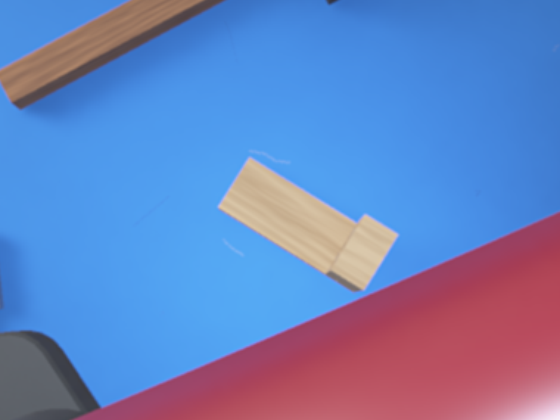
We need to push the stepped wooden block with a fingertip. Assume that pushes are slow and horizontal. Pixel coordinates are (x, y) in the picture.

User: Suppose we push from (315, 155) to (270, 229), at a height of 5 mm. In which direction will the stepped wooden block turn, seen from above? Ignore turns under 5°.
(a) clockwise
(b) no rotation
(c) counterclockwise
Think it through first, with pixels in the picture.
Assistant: In the picture, it goes mostly down.
The center of mass is at (326, 238).
The push's line passes left of the center of mass.
Pushing down, left of the center of mass, turns it counterclockwise.
Answer: c
